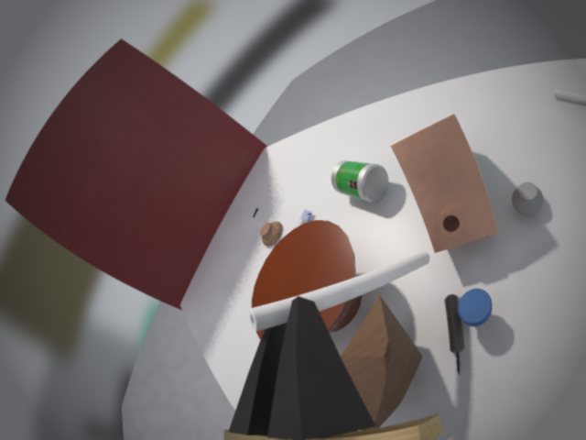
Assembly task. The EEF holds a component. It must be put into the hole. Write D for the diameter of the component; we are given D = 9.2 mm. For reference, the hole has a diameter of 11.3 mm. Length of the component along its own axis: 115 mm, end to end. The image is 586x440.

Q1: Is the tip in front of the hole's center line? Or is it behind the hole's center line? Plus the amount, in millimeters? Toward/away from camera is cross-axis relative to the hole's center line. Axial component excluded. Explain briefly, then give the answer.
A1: Tip at (424, 257), hole at (451, 223)
Gap along the axis ≈ 4.4 mm
Pushed straight in, it lands at (424, 254)
Its miss has a component of 33.4 px away from the viewer
Scale that way ≈ 1.42 px/mm
Offset = 33.4 / 1.42 = 23.5 mm
=> 23.5 mm behind
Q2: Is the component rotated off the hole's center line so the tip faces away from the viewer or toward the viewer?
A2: away
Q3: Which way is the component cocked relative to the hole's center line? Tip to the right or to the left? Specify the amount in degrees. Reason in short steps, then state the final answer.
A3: Tip at (424, 257)
50 mm back along its center line: (374, 279)
If it were straight, that would be at (412, 305)
The difference has a component of 42.1 px to the left
At about 1.92 px/mm, that's 42.1 / 1.92 = 21.9 mm
Its tail end leans asin(21.9 / 50) = 26° that way, so its tip points to the right
=> 26° right
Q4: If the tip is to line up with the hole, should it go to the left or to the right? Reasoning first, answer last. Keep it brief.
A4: Tip at (424, 257), hole at (451, 223)
Gap along the axis ≈ 4.4 mm
Pushed straight in, it lands at (424, 254)
Its miss has a component of 23.3 px to the left
Scale that way ≈ 1.46 px/mm
Offset = 23.3 / 1.46 = 16.0 mm
=> right
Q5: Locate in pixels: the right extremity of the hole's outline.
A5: (459, 224)
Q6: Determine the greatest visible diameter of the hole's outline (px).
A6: 17
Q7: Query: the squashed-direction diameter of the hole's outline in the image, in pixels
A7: 17
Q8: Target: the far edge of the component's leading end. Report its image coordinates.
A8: (423, 264)
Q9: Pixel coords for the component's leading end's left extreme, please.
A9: (418, 256)
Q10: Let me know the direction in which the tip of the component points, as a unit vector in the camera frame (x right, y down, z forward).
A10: [0.88, -0.12, 0.46]
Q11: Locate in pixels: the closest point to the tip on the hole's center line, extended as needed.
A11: (451, 226)
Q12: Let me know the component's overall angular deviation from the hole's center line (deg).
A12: 28
